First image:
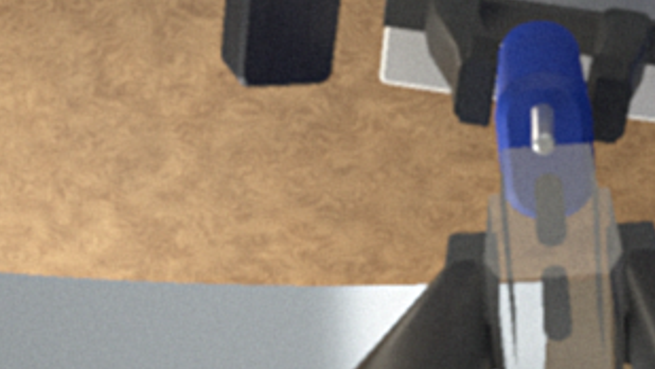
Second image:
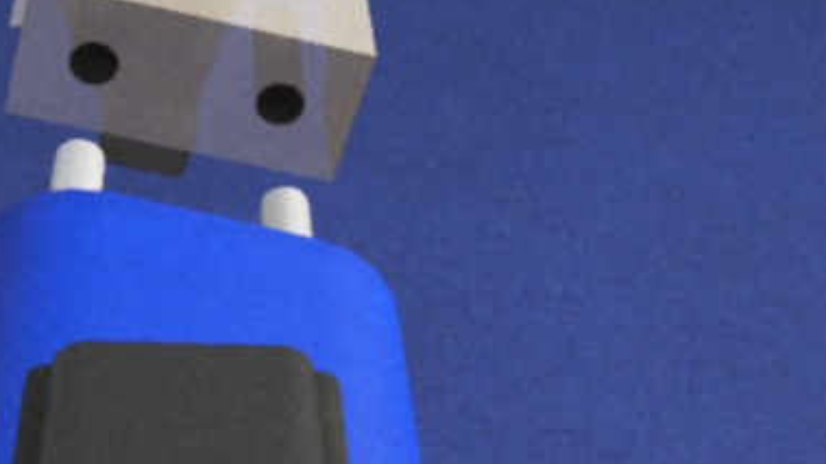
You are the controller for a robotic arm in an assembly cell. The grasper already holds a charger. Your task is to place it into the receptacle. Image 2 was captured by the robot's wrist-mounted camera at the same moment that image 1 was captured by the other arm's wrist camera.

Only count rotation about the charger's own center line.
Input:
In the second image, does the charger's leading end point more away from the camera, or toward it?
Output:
away

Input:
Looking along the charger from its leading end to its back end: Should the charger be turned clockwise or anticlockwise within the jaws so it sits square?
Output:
clockwise
